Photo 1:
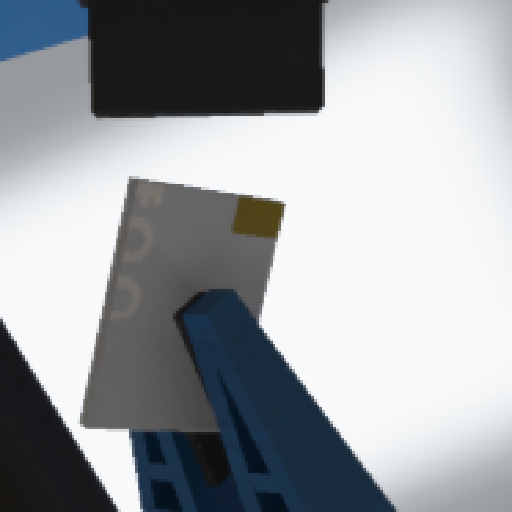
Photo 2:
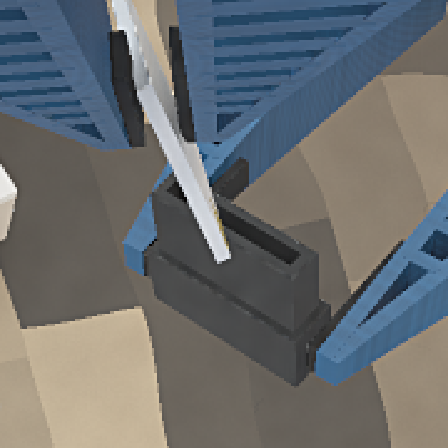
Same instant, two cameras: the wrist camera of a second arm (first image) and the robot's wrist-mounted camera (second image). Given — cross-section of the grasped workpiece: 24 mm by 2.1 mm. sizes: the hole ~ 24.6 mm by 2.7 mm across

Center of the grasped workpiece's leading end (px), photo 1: (210, 190)
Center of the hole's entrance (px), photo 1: (207, 114)
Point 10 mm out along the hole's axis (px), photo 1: (209, 196)
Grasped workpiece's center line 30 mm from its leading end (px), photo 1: (162, 414)
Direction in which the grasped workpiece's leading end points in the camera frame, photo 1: [0.21, -0.96, -0.18]
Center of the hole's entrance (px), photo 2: (232, 221)
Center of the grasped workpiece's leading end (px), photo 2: (207, 204)
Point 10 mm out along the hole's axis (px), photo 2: (228, 177)
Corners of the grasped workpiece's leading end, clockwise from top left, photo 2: (184, 153), (197, 148), (232, 258), (218, 264)
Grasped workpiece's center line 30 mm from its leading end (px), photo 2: (132, 41)
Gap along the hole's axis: 9.1 mm
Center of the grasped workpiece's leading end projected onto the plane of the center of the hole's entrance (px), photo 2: (212, 243)
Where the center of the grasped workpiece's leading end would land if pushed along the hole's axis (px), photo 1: (208, 117)

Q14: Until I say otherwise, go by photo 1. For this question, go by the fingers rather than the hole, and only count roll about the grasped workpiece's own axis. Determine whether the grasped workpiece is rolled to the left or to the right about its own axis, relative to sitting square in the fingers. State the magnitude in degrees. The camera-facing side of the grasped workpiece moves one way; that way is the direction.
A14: Left, 10 degrees

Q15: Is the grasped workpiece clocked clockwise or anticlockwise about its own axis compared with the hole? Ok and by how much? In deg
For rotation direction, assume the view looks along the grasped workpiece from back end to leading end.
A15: Clockwise, 37 degrees

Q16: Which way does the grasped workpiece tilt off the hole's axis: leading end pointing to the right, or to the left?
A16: Right

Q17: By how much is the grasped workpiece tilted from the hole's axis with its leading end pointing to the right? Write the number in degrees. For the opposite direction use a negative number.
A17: 14

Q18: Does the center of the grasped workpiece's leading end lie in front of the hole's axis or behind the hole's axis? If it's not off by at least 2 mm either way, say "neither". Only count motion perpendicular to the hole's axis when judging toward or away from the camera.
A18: Behind

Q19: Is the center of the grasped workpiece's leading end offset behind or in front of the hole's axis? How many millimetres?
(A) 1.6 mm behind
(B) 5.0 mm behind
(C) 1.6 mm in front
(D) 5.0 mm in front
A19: B

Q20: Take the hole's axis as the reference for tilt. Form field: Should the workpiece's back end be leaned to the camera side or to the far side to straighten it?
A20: The back end should be leaned 6° to the camera side.

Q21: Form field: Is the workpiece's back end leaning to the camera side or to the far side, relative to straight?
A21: The back end leans 6° to the far side.

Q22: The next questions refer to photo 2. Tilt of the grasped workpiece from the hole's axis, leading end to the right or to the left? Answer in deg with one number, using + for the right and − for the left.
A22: 14

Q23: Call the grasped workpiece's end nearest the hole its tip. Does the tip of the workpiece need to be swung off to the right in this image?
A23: No.
